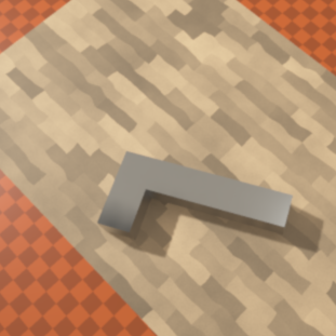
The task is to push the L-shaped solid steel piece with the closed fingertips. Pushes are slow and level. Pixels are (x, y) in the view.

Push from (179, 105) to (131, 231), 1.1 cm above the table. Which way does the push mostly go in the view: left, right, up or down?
down

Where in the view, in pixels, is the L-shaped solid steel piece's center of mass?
(188, 196)

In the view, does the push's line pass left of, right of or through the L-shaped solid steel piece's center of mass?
Left of it

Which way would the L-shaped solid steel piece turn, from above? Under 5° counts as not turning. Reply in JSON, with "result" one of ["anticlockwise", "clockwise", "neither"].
{"result": "anticlockwise"}
